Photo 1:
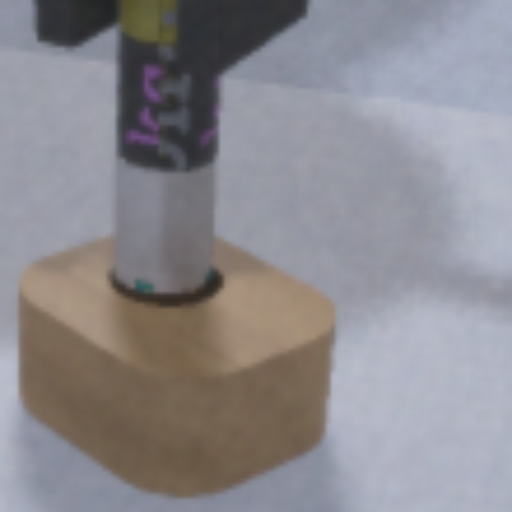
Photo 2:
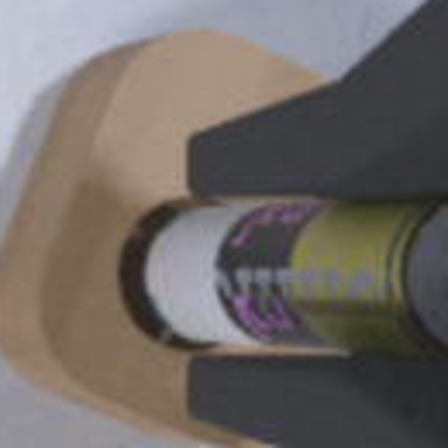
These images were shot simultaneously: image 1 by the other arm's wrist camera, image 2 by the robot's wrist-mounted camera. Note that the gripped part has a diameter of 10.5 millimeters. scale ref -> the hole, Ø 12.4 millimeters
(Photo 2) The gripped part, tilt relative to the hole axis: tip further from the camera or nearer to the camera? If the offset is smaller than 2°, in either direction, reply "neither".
neither
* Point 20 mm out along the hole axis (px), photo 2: x=296, y=274
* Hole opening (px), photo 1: x=166, y=279

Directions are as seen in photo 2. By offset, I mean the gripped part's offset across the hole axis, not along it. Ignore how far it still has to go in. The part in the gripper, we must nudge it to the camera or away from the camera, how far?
To the camera, 0.9 mm.
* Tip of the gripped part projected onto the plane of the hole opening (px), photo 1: x=162, y=282
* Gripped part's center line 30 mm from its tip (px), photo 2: x=377, y=275
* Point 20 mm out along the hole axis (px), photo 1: x=172, y=103
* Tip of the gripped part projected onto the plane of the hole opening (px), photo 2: x=202, y=274

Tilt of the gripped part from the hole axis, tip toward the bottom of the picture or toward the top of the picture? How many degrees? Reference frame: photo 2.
0°
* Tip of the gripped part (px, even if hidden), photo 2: x=207, y=274
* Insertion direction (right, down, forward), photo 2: [-0.26, 0.01, 0.96]
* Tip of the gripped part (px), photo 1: x=162, y=273
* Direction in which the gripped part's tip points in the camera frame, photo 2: [-0.26, 0.01, 0.96]
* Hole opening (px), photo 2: x=191, y=274

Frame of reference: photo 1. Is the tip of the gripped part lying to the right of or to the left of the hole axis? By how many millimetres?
Left, 0.4 mm

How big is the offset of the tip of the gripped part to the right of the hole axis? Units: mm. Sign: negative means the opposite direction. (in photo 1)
-0.4
